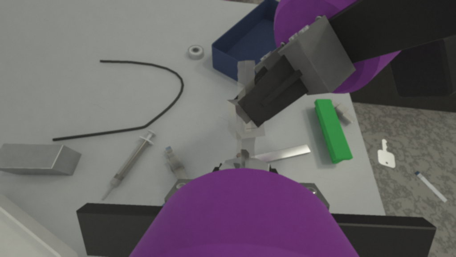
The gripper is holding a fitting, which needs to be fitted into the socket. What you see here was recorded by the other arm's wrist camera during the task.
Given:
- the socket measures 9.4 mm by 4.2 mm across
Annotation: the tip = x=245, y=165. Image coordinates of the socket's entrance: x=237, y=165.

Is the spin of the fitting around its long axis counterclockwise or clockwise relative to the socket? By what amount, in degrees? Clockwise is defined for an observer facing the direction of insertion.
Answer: Unclear from this view: probably between 0.0° and 35.0° counterclockwise. I'd look again from closer, or from another side.
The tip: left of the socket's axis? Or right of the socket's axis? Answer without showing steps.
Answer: right
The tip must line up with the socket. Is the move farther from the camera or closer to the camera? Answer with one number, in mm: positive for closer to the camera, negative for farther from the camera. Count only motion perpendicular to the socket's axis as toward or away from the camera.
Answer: -2
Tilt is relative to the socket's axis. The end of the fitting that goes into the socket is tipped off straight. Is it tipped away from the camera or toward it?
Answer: away
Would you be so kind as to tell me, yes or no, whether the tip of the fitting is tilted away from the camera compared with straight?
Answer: Yes
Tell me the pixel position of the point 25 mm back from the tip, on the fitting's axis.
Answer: x=245, y=127
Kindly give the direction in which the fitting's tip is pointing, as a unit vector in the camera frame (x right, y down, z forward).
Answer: [0.02, 0.95, 0.32]
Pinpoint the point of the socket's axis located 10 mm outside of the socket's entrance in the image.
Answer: x=237, y=150
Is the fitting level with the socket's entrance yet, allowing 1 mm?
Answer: yes
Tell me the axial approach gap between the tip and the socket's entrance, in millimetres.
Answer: 1
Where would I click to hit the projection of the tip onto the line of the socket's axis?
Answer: x=237, y=164
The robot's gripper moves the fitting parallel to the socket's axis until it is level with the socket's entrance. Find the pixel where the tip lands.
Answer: x=245, y=166
